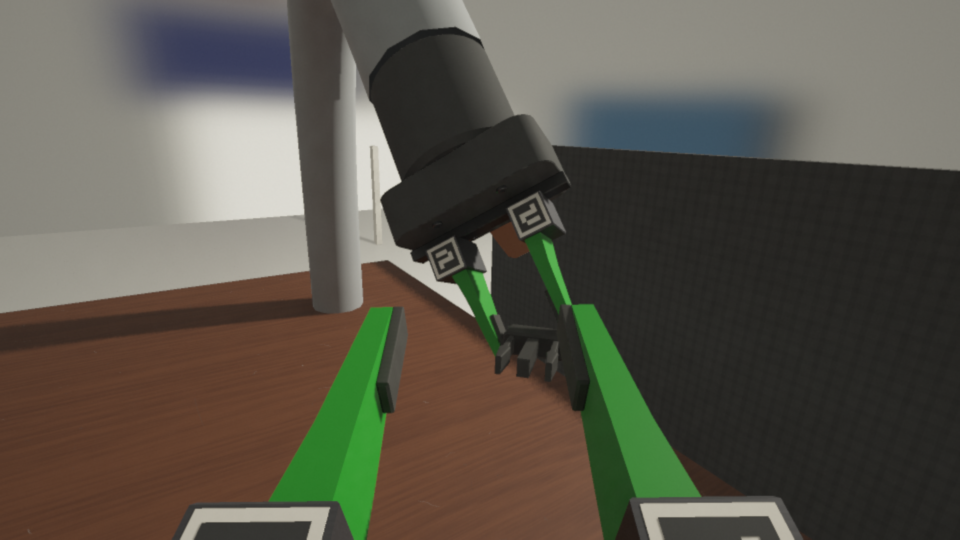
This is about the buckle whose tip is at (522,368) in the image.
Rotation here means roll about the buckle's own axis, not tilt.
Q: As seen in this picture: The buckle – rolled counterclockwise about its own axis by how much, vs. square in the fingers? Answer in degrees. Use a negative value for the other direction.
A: -30

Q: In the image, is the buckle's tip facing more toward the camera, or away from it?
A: Toward

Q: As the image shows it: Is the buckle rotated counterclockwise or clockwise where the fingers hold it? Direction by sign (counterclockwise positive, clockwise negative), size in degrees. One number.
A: -30
